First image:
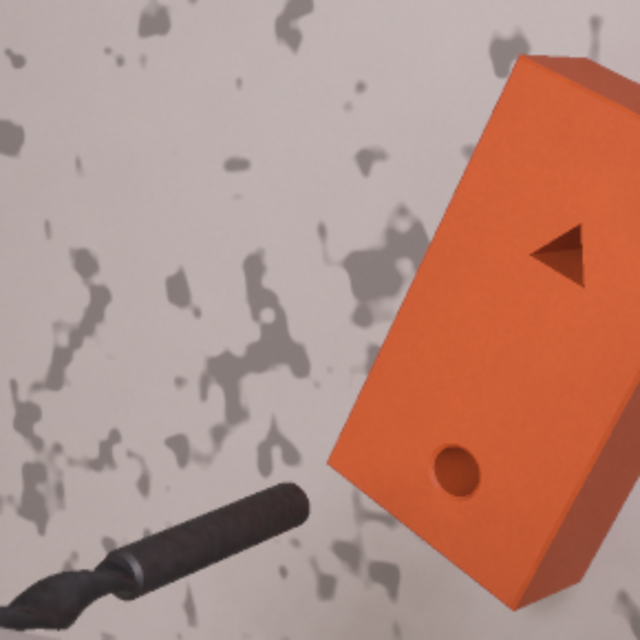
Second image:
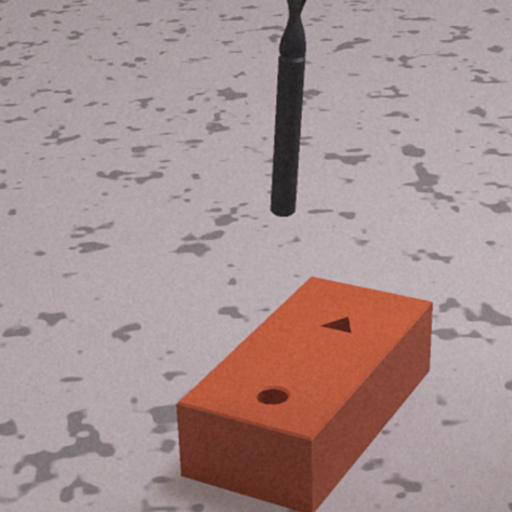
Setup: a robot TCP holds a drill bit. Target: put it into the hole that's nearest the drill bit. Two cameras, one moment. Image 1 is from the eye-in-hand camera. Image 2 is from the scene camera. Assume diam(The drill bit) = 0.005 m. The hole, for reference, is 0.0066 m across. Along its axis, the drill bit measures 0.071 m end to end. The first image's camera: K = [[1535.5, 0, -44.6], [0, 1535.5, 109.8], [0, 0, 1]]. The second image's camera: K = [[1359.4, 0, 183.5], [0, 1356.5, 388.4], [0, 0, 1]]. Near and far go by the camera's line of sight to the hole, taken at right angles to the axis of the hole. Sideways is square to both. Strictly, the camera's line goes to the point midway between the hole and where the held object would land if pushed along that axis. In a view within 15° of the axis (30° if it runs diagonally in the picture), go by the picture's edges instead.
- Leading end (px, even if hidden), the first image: (292, 503)
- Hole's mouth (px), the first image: (454, 472)
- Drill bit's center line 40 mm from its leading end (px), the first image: (68, 598)
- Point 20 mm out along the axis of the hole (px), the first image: (370, 497)
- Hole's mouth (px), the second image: (272, 395)
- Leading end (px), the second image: (282, 212)
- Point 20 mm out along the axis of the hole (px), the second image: (270, 311)
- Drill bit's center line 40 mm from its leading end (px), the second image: (294, 13)
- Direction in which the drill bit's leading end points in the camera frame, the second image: [-0.01, 0.83, 0.56]
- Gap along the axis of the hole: 40.3 mm
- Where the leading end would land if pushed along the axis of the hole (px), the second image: (285, 386)
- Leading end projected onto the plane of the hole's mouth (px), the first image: (474, 450)

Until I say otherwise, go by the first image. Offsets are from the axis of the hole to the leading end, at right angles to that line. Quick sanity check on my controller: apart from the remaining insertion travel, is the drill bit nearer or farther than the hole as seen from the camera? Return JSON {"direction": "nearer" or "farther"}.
{"direction": "nearer"}

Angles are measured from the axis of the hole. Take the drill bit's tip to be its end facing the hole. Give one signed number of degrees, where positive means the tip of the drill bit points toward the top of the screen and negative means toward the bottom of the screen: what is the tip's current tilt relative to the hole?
4

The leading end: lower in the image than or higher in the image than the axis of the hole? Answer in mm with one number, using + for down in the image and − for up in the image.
-1.9

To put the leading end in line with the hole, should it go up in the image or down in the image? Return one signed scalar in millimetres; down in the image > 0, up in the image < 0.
1.9

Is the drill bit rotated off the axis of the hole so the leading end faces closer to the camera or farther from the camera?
Farther

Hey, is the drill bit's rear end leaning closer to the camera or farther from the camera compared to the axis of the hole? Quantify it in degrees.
Closer, 3 degrees
